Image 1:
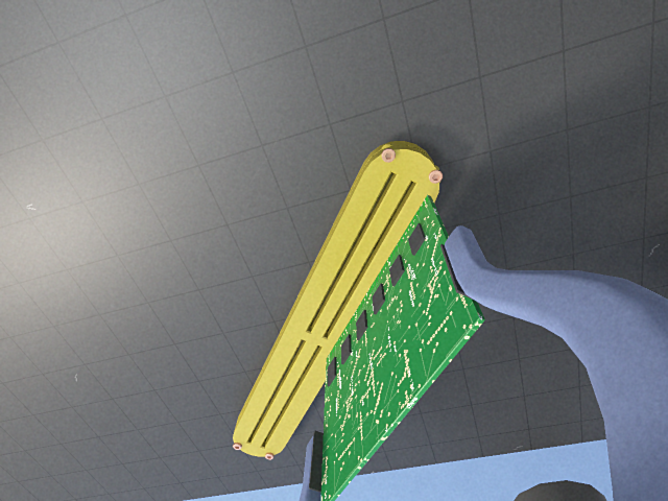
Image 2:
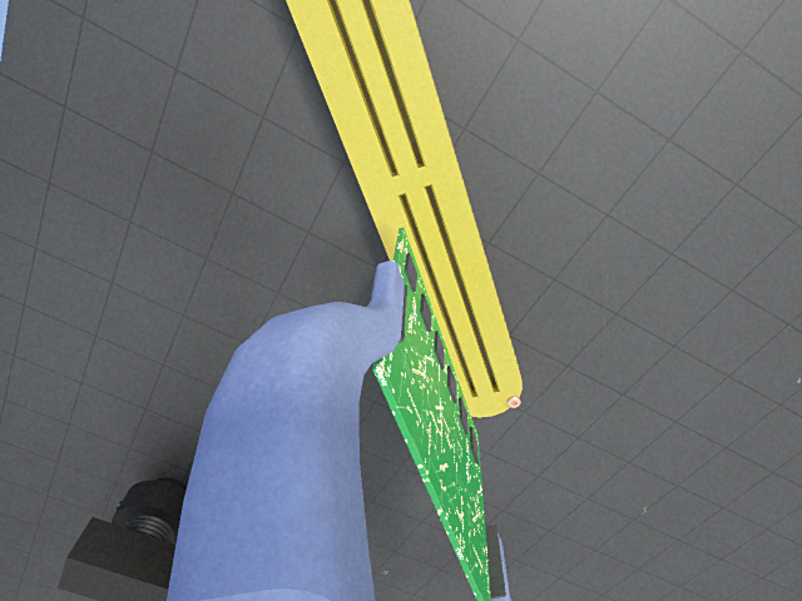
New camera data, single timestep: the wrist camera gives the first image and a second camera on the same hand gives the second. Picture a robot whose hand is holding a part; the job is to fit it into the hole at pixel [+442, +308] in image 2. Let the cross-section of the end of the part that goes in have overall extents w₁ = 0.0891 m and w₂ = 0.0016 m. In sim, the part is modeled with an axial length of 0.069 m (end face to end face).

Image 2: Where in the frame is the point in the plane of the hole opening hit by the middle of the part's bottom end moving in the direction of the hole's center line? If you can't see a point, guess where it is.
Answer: x=441, y=316
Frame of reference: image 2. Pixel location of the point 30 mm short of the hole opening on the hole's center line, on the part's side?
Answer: x=444, y=356
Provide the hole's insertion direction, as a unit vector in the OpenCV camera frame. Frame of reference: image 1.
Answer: [0.05, -0.51, 0.86]
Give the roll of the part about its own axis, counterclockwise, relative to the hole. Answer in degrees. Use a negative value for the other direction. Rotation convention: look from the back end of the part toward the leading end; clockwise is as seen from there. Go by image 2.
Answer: -1
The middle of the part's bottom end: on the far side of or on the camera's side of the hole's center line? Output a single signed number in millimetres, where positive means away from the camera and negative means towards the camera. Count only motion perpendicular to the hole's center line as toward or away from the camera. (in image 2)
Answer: 4
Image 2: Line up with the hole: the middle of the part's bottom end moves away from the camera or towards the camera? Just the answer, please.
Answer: towards
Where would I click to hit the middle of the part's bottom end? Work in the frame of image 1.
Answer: x=372, y=286
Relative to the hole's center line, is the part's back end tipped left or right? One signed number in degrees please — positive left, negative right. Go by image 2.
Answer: 2
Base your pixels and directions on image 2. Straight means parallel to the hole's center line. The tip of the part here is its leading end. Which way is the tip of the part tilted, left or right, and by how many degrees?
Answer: Right, 2 degrees
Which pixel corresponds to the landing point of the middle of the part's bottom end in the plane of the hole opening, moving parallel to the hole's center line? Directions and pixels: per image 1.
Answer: x=370, y=264
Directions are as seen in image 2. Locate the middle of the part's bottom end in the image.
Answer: x=443, y=344
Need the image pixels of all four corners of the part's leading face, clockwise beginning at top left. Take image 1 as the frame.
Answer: x=424, y=199, x=427, y=201, x=331, y=356, x=328, y=355
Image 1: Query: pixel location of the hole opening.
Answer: x=364, y=269
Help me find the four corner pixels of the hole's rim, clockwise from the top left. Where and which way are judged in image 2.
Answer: x=399, y=201, x=406, y=199, x=476, y=394, x=471, y=395
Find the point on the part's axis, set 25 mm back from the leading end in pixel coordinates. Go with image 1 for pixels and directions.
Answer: x=376, y=327
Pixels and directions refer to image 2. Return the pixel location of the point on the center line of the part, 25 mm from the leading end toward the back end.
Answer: x=443, y=392
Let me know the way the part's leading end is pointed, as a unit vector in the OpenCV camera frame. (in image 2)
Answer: [0.08, -0.52, 0.85]
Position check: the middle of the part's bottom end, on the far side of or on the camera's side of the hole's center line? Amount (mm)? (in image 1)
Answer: 2 mm to the camera's side
